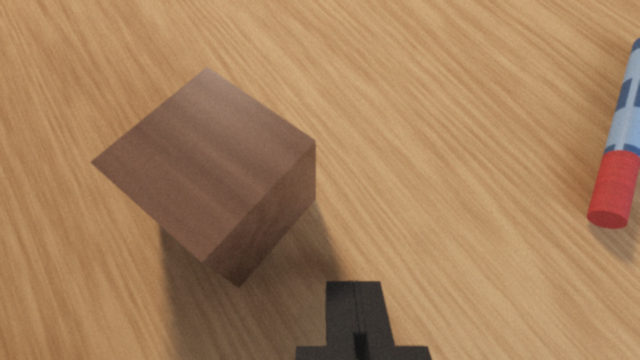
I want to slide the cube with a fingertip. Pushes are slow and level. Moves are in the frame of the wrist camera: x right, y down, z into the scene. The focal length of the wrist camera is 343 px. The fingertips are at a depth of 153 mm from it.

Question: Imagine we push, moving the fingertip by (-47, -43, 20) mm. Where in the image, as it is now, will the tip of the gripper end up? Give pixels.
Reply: (254, 195)

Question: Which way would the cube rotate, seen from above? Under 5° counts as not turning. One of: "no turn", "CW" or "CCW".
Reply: CCW

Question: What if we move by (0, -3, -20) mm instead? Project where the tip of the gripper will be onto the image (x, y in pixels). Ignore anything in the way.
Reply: (356, 302)
